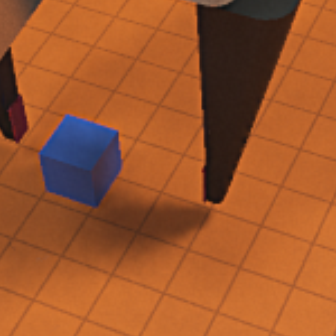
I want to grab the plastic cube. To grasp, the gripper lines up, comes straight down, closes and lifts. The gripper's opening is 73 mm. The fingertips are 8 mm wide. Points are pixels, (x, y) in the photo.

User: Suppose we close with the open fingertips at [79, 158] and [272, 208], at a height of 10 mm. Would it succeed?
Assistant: No
